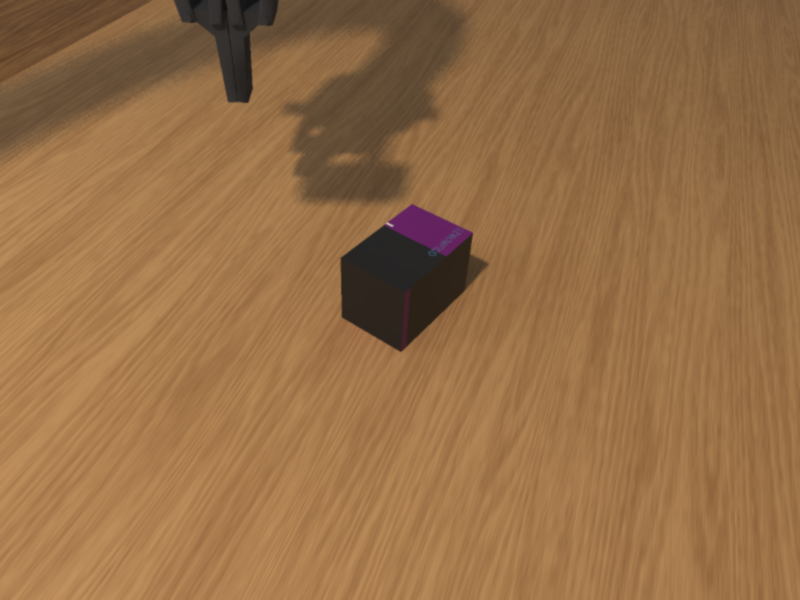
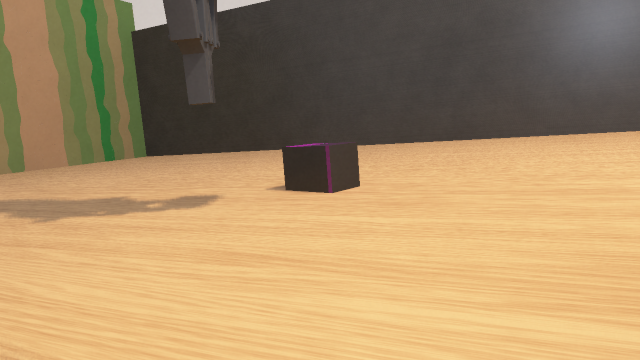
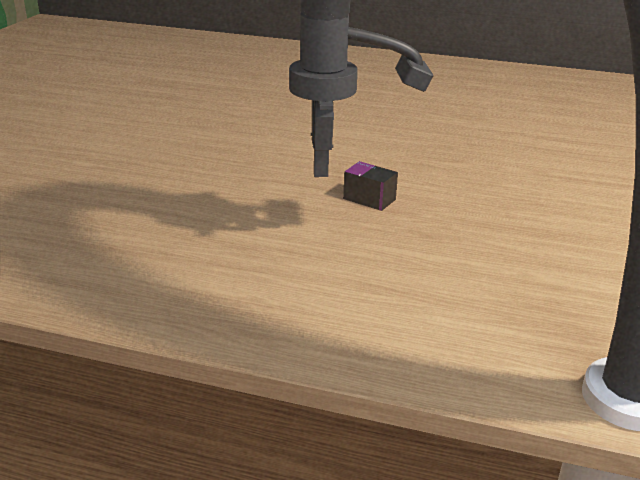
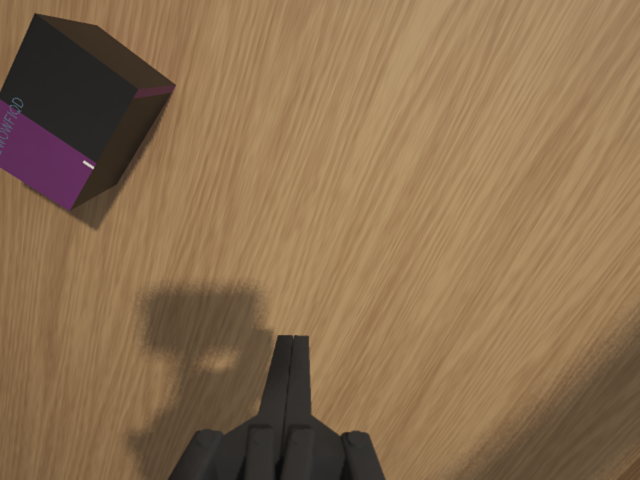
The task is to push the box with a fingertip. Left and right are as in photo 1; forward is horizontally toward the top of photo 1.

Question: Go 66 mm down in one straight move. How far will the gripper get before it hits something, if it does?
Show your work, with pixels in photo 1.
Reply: Path of the gripper's tip: [240, 95] to [252, 189]
Height above the table: 89 mm to 23 mm
Nothing is in the way.
Answer: All the way
